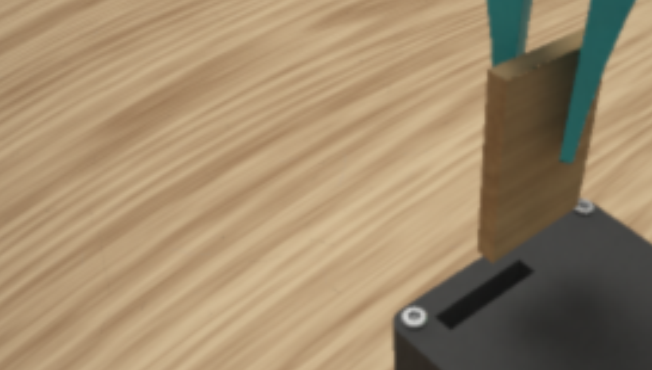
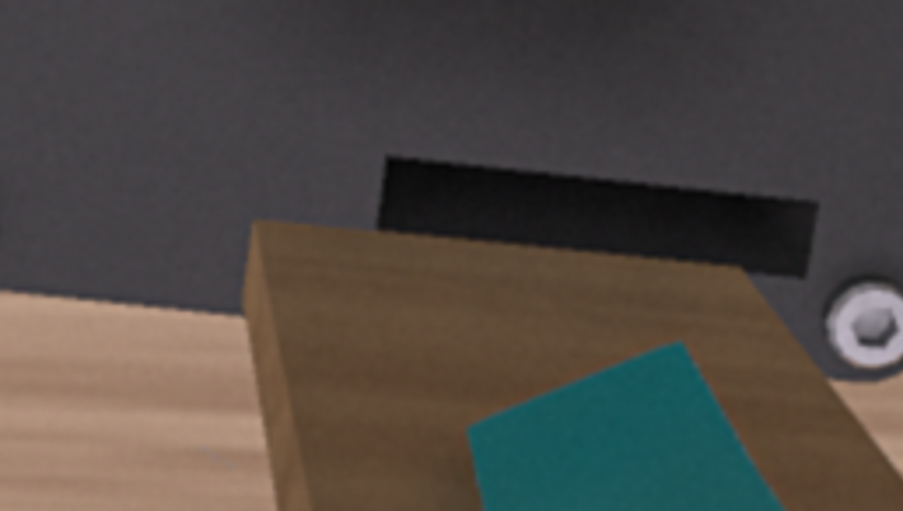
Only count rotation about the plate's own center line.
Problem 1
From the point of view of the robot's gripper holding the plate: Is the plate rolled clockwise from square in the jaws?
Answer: Yes

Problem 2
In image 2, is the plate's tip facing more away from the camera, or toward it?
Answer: Away

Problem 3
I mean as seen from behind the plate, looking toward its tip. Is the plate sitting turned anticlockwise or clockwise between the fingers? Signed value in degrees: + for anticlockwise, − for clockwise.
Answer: -31
